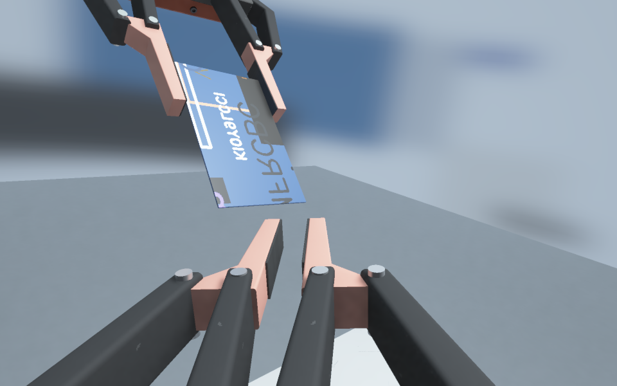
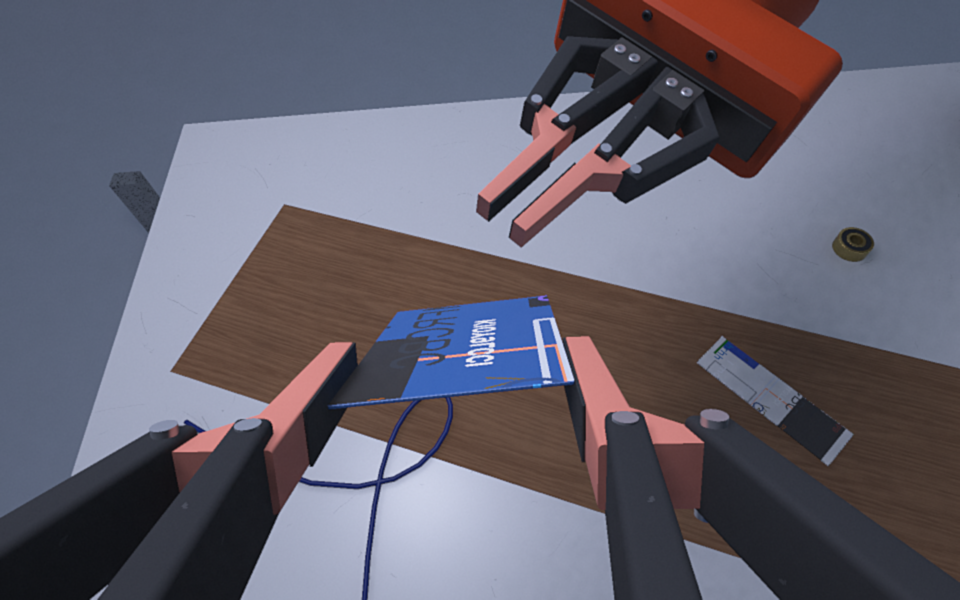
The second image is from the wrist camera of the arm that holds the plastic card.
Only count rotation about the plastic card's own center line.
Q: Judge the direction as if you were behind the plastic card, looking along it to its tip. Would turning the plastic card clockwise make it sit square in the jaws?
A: Yes

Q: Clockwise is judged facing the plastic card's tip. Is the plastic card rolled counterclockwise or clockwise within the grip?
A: Clockwise

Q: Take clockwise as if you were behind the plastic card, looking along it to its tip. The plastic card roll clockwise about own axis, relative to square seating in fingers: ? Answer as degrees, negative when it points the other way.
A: -5

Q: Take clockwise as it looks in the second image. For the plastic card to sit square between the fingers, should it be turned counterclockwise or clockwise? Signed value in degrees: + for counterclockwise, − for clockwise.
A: -5
